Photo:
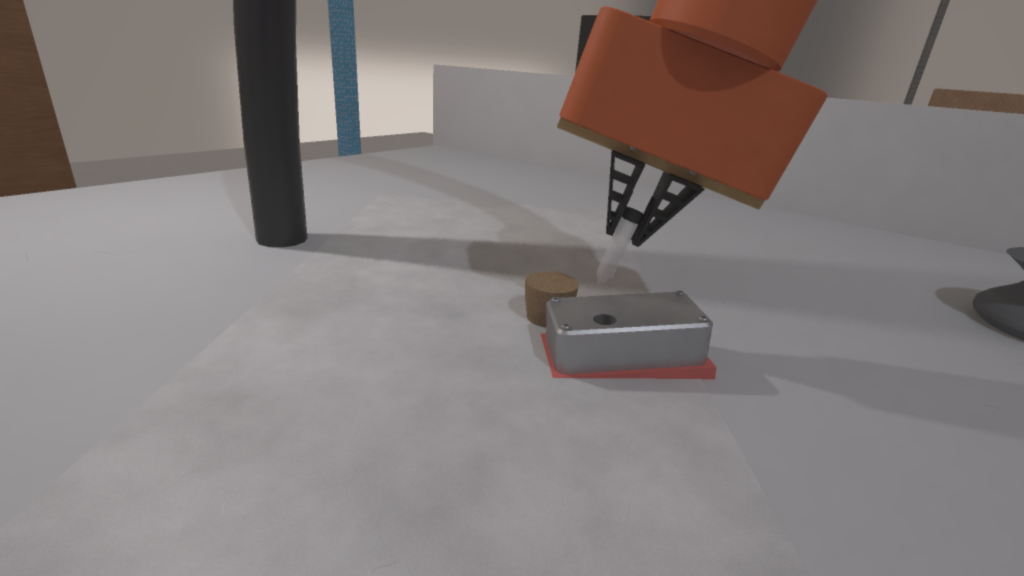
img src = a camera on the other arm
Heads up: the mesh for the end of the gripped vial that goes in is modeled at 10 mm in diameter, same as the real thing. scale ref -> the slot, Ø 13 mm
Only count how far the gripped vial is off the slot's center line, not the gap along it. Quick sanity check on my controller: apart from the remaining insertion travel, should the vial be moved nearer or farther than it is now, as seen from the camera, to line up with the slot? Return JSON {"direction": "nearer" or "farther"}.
{"direction": "nearer"}
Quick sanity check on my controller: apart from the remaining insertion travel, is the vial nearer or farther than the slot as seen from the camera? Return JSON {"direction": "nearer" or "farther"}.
{"direction": "farther"}
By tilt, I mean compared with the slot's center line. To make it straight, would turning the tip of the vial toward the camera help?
No
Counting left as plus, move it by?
-4.4 mm
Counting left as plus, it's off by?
4.4 mm
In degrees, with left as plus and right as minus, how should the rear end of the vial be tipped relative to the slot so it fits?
+21°
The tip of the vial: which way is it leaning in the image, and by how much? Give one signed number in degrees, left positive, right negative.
21°
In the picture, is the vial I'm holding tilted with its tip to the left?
Yes
